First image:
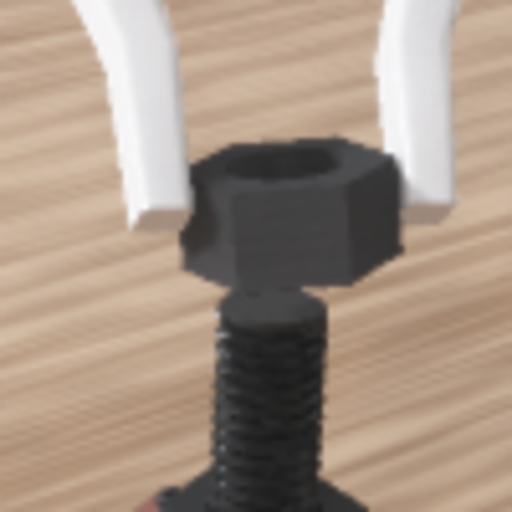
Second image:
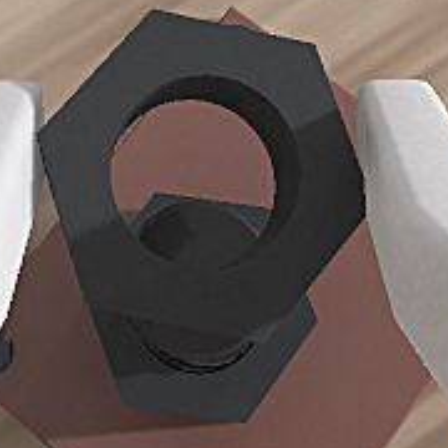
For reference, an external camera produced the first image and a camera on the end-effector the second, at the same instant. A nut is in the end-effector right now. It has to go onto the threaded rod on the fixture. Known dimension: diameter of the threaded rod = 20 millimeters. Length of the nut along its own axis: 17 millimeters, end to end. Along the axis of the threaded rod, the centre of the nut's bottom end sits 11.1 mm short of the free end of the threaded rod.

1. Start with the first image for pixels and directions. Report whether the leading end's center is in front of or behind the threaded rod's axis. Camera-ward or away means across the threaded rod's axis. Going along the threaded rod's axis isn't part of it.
in front

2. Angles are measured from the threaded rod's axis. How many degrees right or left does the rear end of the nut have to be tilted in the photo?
7° right.

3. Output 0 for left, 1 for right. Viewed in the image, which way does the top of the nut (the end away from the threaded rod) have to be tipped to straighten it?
1

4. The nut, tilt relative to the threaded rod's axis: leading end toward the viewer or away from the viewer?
toward

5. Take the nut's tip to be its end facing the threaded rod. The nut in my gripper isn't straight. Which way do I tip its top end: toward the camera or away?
Toward the camera.
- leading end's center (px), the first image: [293, 262]
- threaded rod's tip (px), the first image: [273, 304]
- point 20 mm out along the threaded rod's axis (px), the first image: [278, 193]
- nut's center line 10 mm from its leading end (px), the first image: [288, 205]
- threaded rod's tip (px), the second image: [198, 278]
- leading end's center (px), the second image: [190, 184]
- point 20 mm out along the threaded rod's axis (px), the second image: [198, 260]
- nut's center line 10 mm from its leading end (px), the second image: [199, 176]
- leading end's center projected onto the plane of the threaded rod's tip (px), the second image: [191, 199]
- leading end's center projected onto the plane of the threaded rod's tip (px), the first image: [290, 324]
